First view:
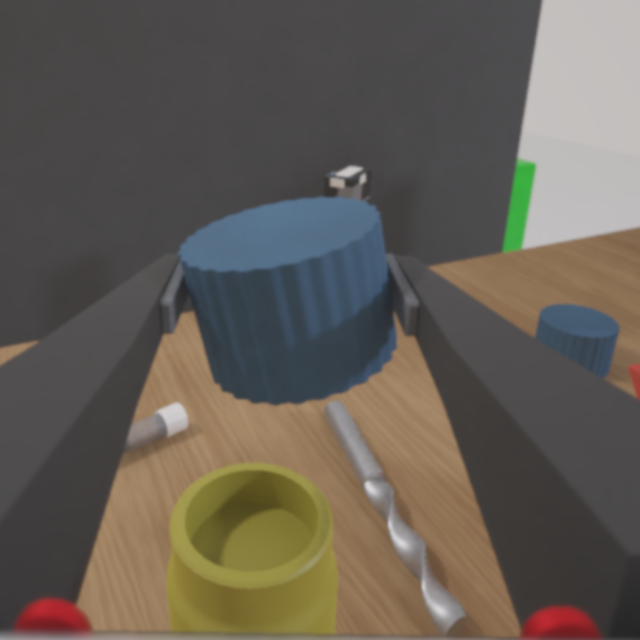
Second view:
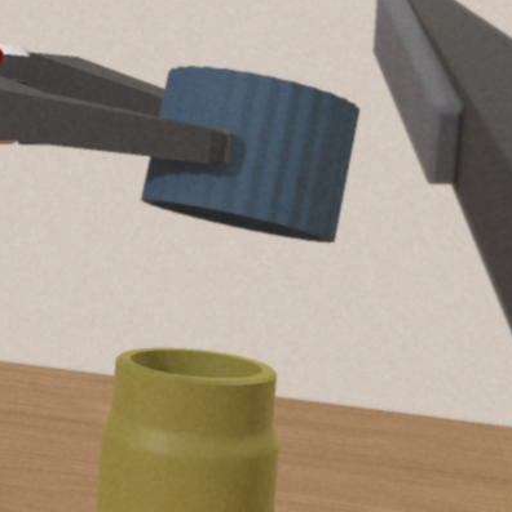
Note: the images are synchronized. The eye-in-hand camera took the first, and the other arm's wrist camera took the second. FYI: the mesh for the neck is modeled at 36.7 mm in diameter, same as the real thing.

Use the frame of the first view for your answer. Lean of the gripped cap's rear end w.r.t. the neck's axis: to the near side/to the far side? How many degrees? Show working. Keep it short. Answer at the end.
If it were straight, the gripped cap would be seen about 60° from end-on
It's seen about 61° from end-on
Its rear end leans 61 - 60 = 1° to the far side, so its leading end points to the near side
Final answer: far side, 1°
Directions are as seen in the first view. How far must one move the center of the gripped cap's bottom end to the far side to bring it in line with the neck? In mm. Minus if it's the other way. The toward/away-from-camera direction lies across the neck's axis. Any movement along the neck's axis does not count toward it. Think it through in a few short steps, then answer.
The first view: leading end at (302, 349), neck at (251, 515)
The second view: leading end at (237, 221), neck at (196, 363)
Let g be the gap along the axis, d the offset away from the first view's camera, and s the offset to the right in the first view
s ≈ 11.3 mm
In the first view it looks 34.6 mm out along the axis: 0.71 g + 0.7 d - 0.04 s = 34.6
In the second view it looks 30.6 mm out along the axis: 0.98 g - 0.1 d - 0.16 s = 30.6
Solving: g = 34.6 mm, d = 15.0 mm
Final answer: -15.0
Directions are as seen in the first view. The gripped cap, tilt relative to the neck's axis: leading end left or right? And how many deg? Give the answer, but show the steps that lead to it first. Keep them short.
Leading end at (302, 349)
20 mm back along its center line: (285, 268)
If it were straight, that would be at (304, 267)
The difference has a component of 18.6 px left
At about 4.67 px/mm, that's 18.6 / 4.67 = 4.0 mm
Its rear end leans asin(4.0 / 20) = 12° that way, so its leading end points right
Final answer: right, 12°
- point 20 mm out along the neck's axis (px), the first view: (250, 444)
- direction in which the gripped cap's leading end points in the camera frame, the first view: [0.20, 0.91, 0.36]
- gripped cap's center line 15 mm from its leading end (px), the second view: (250, 153)
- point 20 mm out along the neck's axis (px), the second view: (203, 275)
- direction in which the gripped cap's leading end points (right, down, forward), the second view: [-0.22, 0.96, -0.18]
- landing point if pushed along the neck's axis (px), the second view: (224, 381)
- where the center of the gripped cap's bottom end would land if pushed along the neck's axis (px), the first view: (299, 470)
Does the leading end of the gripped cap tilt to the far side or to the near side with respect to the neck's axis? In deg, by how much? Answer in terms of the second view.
near side, 9°
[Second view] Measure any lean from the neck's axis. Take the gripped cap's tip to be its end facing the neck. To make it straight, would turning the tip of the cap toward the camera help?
No
